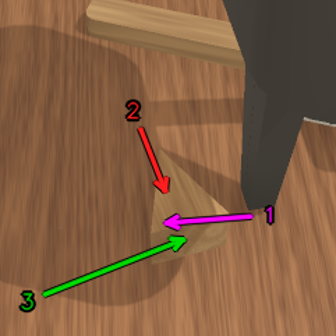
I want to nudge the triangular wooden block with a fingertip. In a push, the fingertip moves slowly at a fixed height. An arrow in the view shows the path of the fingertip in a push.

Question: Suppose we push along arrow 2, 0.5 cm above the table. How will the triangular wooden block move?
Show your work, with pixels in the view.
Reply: The push goes from [140, 129] to [165, 190].
In the view, it goes mostly down.
The center of mass is at [179, 214]. Projected to the push's height, it's at [178, 222].
The push's line passes through the center of mass.
Pushing down, through the center of mass, slides it with almost no turn.
Answer: It slides along with almost no turn.
